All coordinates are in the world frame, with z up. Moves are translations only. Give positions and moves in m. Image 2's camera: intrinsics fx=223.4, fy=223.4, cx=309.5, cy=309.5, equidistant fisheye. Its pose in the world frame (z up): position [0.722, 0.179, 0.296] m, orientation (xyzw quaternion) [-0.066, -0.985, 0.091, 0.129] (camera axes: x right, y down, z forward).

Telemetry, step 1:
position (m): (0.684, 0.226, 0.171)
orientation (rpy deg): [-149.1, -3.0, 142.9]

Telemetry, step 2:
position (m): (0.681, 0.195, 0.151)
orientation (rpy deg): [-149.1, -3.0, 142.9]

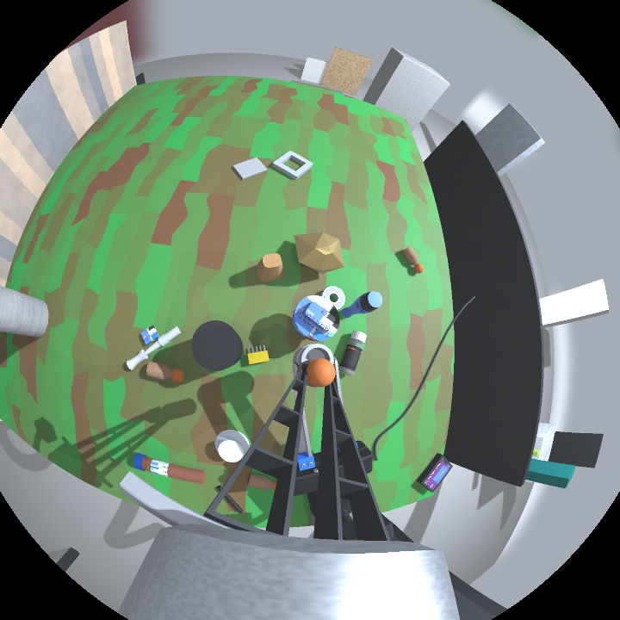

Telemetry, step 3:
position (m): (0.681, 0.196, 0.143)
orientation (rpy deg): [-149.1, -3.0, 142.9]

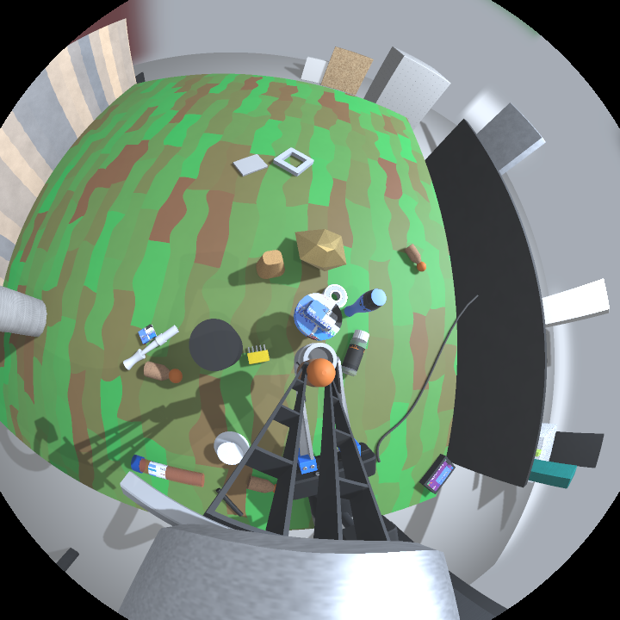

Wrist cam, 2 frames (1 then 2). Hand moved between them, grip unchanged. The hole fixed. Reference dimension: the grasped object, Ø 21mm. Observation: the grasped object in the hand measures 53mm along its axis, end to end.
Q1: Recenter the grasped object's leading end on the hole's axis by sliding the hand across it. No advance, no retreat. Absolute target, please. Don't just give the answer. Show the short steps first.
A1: Now at (0.681, 0.196, 0.143)
Move by (-0.013, -0.009, 0.000)
x: 0.681 - 0.013 = 0.668
y: 0.196 - 0.009 = 0.187
z: 0.143 + 0.000 = 0.143
=> (0.668, 0.187, 0.143)
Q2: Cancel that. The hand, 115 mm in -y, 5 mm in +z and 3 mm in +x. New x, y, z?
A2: (0.684, 0.081, 0.148)
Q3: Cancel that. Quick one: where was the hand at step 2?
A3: (0.681, 0.195, 0.151)
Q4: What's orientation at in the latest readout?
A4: [-149.1, -3.0, 142.9]
